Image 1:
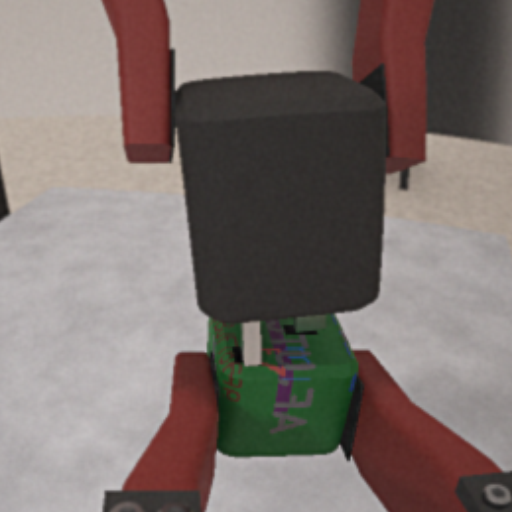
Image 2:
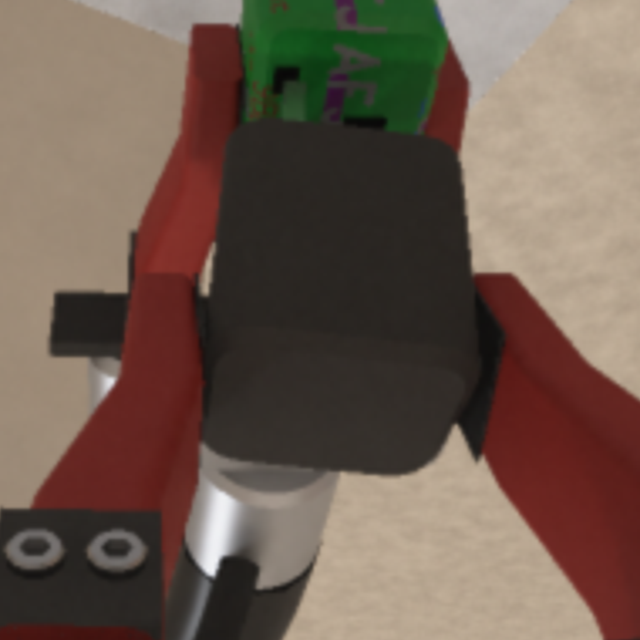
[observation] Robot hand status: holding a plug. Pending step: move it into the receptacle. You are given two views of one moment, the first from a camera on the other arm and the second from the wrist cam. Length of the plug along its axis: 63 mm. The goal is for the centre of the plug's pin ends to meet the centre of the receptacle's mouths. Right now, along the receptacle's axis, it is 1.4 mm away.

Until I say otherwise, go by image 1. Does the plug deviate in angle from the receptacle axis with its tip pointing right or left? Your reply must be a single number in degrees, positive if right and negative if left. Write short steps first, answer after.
Tip at [281, 330]
50 mm back along its center line: [274, 143]
If it were straight, that would be at [299, 142]
The difference has a component of 24.7 px left
At about 4.45 px/mm, that's 24.7 / 4.45 = 5.6 mm
Its back end leans asin(5.6 / 50) = 6° that way, so its tip points right
=> 6

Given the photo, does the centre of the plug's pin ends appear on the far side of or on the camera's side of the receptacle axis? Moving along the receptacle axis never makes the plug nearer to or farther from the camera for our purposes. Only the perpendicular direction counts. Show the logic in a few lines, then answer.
Image 1: tip at [281, 330], receptacle at [273, 330]
Image 2: tip at [334, 138], receptacle at [327, 124]
Let g be the gap along the axis, d the offset away from image 1's camera, and s the offset to the right in image 1
s ≈ 2.2 mm
In image 1 it looks 0.1 mm out along the axis: 0.84 g + 0.54 d = 0.1
In image 2 it looks 3.1 mm out along the axis: 0.7 g - 0.63 d + 0.33 s = 3.1
Solving: g = 1.5 mm, d = -2.1 mm
=> Camera's side

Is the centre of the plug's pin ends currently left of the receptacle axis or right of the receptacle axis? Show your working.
Tip at [281, 330], receptacle at [273, 330]
Gap along the axis ≈ 1.4 mm
Pushed straight in, it lands at [280, 335]
Its miss has a component of 8.4 px right
Scale that way ≈ 3.74 px/mm
Offset = 8.4 / 3.74 = 2.2 mm
=> Right
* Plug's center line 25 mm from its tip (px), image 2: [334, 235]
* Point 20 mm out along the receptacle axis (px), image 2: [338, 200]
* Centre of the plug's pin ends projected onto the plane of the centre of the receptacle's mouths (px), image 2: [333, 133]

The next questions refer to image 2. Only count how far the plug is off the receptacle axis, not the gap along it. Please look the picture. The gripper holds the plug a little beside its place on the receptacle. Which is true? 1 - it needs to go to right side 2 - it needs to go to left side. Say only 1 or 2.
2

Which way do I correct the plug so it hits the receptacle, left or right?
left
